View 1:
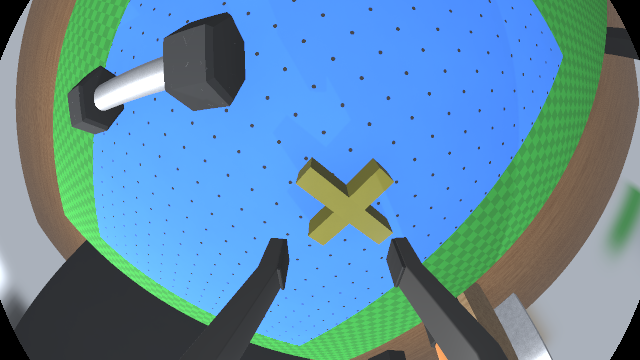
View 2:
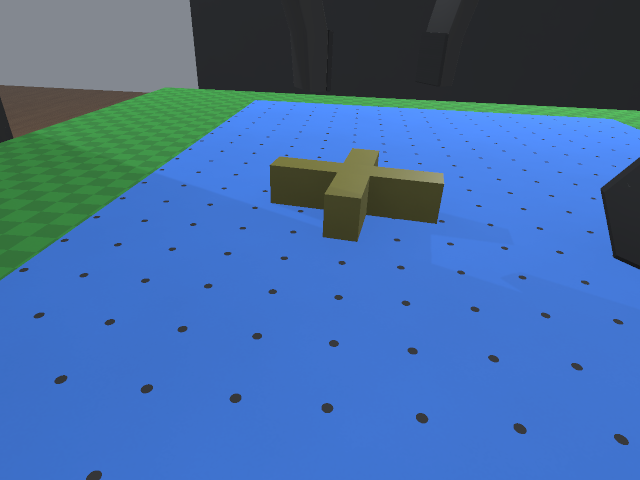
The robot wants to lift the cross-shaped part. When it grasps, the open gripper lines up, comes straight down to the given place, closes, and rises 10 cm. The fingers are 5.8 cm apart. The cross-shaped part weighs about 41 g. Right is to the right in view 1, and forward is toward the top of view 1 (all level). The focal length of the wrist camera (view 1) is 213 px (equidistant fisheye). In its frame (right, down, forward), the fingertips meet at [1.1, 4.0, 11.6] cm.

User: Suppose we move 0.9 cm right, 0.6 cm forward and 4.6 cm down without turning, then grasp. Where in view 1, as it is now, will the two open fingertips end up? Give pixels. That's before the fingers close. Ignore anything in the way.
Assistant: [308, 201] and [386, 201]

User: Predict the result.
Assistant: It's held firmly, and lifts cleanly.
